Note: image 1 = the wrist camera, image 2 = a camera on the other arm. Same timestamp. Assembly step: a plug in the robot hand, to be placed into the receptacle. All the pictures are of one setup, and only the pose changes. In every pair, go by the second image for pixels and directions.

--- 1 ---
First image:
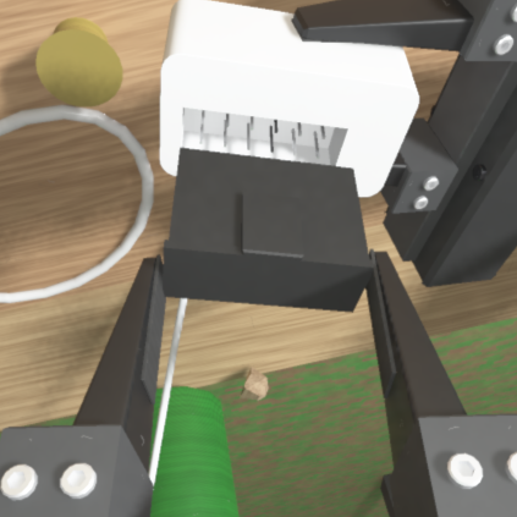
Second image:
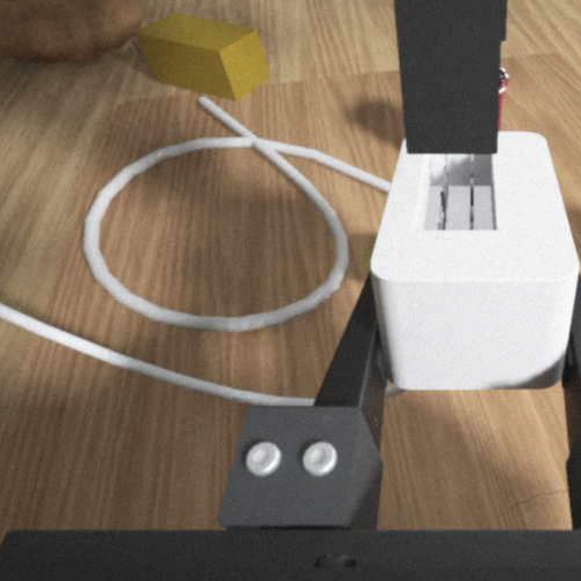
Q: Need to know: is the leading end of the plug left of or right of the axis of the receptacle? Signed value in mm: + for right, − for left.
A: 0.0
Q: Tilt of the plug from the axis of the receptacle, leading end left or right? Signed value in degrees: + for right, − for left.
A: 0
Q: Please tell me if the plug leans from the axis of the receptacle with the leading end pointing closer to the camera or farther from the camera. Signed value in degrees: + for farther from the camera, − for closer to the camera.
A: 0
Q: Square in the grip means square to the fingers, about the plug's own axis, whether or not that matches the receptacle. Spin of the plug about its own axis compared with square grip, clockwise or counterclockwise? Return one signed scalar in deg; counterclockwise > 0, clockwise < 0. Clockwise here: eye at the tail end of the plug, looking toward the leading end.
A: -10
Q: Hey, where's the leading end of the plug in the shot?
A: [455, 111]
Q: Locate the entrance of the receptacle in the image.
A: [457, 178]
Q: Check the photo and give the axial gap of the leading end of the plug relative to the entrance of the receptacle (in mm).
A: 13.8 mm

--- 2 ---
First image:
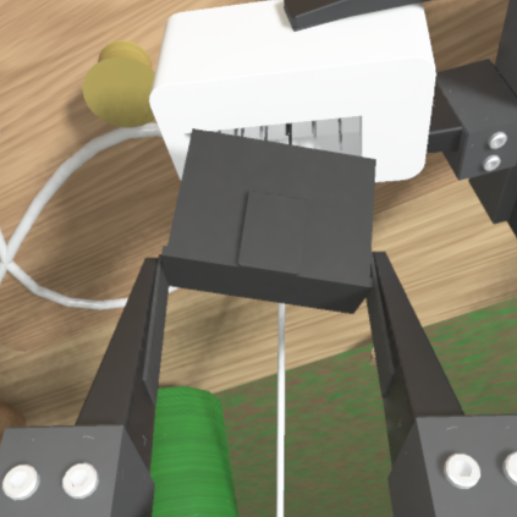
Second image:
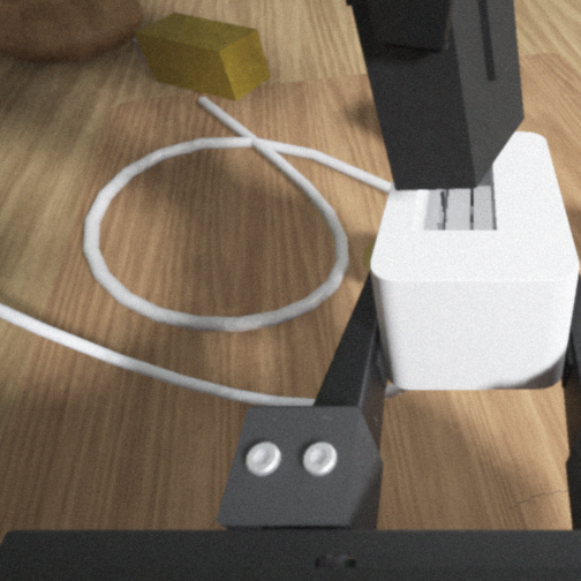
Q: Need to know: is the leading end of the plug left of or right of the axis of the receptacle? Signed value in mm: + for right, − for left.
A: 2.3
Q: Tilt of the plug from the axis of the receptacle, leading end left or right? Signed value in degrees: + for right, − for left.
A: 8
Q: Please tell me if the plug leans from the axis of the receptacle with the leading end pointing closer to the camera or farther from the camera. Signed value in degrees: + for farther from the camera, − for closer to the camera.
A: -7
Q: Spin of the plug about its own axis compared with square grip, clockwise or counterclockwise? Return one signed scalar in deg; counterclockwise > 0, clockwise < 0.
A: -7
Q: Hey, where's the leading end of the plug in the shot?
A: [468, 151]
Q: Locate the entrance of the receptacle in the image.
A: [457, 178]
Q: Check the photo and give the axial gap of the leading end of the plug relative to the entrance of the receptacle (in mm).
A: 6.7 mm
